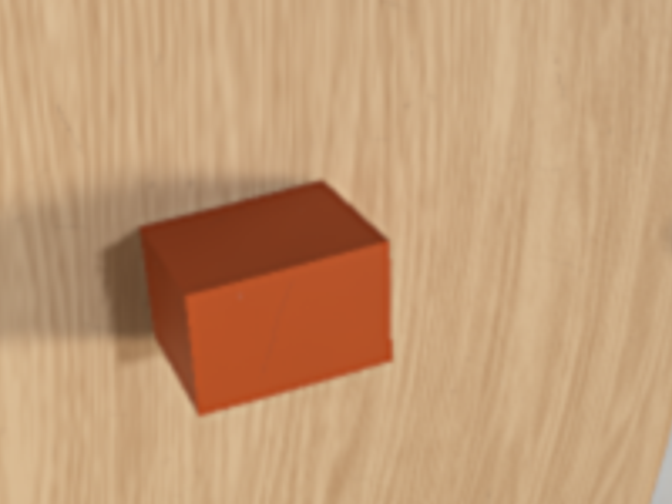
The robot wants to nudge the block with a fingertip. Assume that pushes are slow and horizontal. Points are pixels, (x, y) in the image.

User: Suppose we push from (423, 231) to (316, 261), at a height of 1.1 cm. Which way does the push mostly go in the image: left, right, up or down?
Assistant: left

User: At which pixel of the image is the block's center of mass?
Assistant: (265, 293)

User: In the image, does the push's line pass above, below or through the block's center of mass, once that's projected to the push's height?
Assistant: Through it

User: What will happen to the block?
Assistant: It slides along with almost no turn.
